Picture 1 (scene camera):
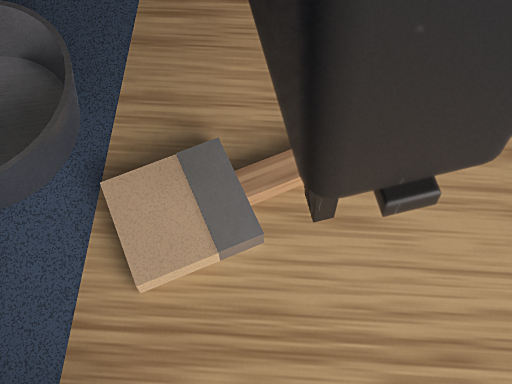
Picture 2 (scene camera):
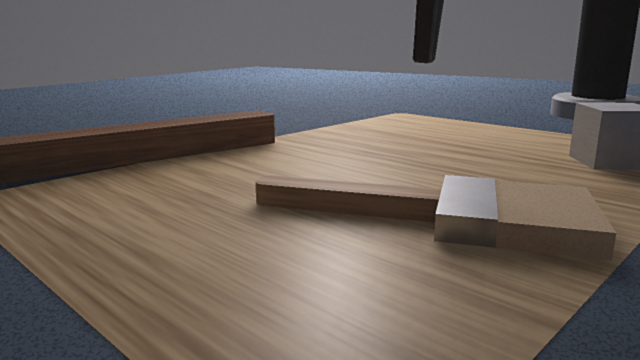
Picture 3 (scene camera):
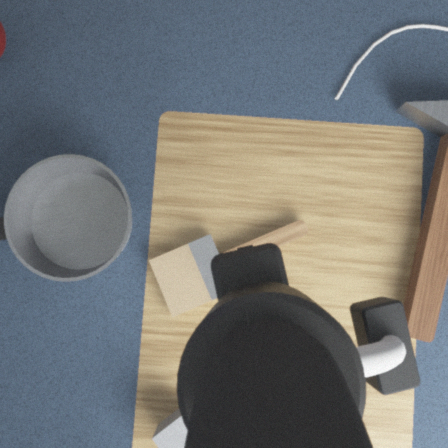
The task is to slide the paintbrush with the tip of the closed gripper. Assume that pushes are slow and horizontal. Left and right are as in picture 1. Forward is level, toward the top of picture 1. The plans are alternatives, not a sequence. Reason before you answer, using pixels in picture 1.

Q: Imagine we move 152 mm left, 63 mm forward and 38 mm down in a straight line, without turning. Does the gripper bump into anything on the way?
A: Path of the gripper's tip: (319, 206) to (24, 131)
Height above the table: 72 mm to 35 mm
After 143 mm, a finger hits the pan at (49, 128).
Answer: Yes

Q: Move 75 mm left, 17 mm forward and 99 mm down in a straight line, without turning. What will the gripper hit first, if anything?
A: Path of the gripper's tip: (319, 206) to (176, 251)
Height above the table: 72 mm to -26 mm
After 76 mm, a finger hits the paintbrush at (214, 237).
Answer: The paintbrush

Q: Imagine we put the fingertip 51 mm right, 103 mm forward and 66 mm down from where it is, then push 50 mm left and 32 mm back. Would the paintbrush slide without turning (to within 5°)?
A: Center of mass: (228, 193)
Path: (387, 97) to (306, 144)
Looking along the push, its line passes 2 mm right of the center of mass.
That leaves almost no lever to turn it.
Answer: Yes

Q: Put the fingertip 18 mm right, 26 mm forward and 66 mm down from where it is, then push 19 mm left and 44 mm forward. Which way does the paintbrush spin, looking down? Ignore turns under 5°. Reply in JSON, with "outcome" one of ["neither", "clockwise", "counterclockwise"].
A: Center of mass: (228, 193)
Path: (339, 214) to (301, 144)
Looking along the push, its line passes 51 mm right of the center of mass.
Pushing on the right turns it counterclockwise.
Answer: {"outcome": "counterclockwise"}

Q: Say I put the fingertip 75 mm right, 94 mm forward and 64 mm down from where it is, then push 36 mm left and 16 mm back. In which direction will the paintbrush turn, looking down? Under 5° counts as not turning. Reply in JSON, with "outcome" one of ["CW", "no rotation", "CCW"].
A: Center of mass: (228, 193)
Path: (429, 107) to (371, 130)
Looking along the push, its line passes 2 mm right of the center of mass.
That leaves almost no lever to turn it.
Answer: {"outcome": "no rotation"}

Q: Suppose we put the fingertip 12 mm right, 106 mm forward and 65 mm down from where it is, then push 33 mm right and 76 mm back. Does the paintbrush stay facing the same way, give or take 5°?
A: Center of mass: (228, 193)
Path: (322, 92) to (389, 205)
Looking along the push, its line passes 78 mm left of the center of mass.
Pushing on the left turns it clockwise.
Answer: No
